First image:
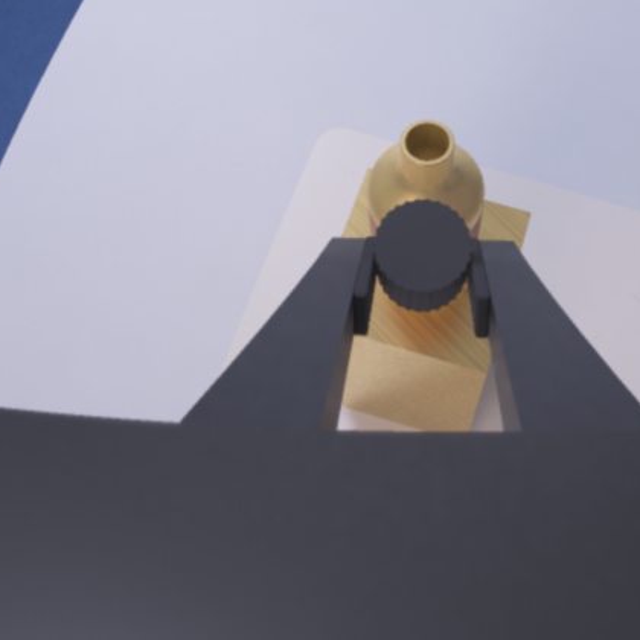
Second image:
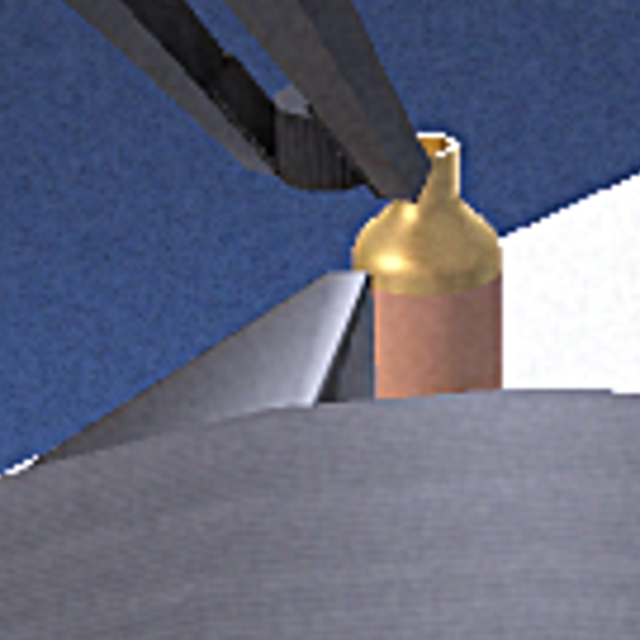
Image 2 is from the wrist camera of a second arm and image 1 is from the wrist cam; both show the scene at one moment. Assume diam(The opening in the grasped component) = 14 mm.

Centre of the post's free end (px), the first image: (427, 141)
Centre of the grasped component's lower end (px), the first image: (422, 268)
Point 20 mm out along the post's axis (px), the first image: (429, 88)
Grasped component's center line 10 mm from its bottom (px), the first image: (422, 251)
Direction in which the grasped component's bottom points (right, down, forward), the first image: [-0.09, 0.36, 0.93]
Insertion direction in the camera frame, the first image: [-0.08, 0.43, 0.90]
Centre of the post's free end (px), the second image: (427, 144)
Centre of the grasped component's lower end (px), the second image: (330, 171)
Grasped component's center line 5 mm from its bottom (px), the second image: (328, 144)
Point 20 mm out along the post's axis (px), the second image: (426, 44)
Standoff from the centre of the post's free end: 4.8 mm
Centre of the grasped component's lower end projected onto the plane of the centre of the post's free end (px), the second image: (330, 196)
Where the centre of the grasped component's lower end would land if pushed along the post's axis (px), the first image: (421, 277)
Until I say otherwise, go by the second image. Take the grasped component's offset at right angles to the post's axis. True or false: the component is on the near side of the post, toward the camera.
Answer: True
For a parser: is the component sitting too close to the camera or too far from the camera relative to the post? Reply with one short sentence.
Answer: It is too close to the camera.
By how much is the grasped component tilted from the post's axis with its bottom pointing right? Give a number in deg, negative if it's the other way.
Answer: 2.4
